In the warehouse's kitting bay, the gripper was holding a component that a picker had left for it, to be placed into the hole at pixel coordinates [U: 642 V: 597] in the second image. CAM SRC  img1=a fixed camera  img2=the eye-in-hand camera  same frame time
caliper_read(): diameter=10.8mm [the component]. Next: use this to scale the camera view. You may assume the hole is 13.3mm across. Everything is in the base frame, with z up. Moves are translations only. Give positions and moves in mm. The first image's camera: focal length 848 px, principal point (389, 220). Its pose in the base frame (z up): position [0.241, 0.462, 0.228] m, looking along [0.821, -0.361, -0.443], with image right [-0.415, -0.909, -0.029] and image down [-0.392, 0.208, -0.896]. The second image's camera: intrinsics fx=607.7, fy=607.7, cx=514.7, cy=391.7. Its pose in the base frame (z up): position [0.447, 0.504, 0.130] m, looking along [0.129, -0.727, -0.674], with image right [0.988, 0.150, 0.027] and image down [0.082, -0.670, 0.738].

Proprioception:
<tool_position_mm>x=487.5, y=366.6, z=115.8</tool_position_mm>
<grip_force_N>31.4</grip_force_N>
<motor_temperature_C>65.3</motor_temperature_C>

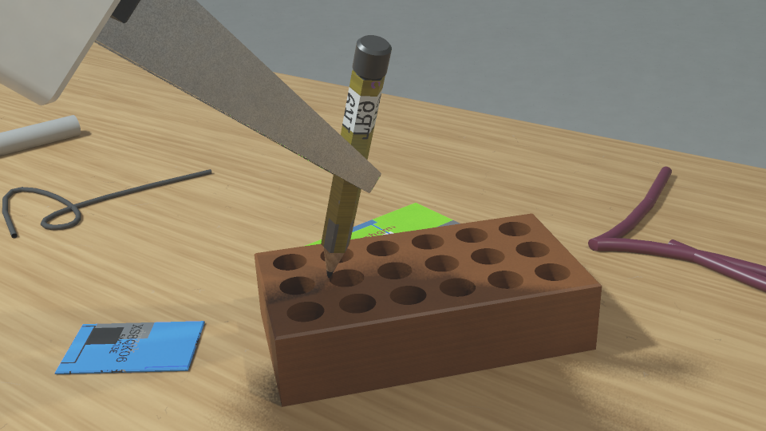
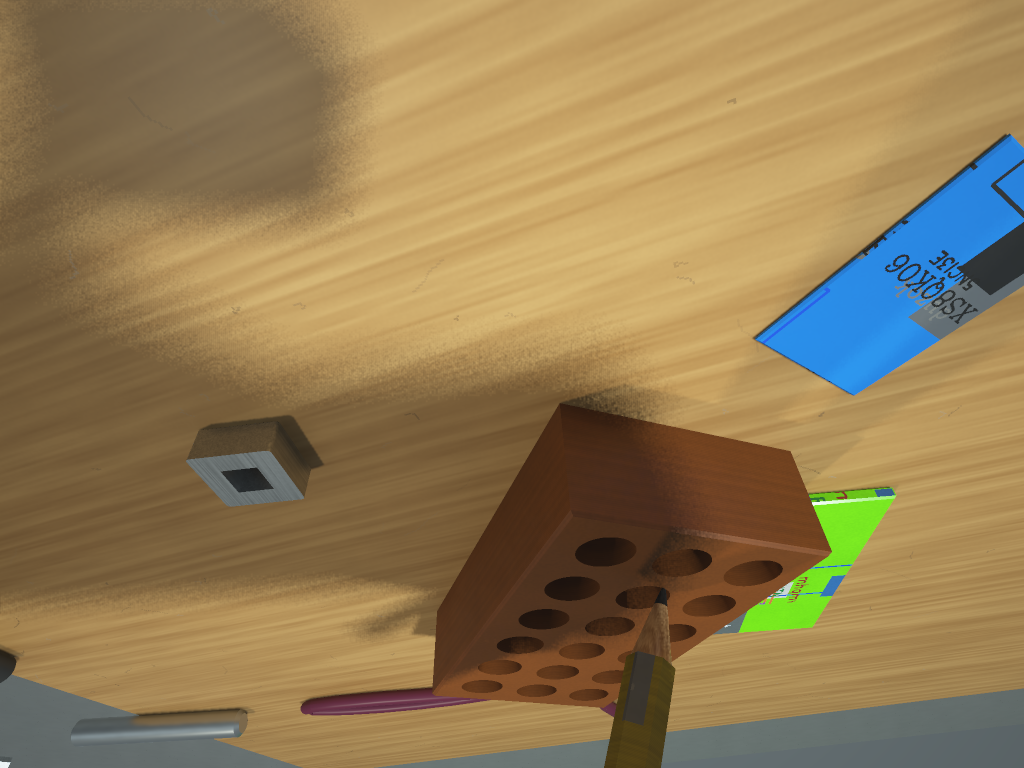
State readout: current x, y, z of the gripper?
x=487.5, y=366.6, z=115.8
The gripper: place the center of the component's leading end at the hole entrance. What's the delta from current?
x=-3.3, y=-5.9, z=-0.3
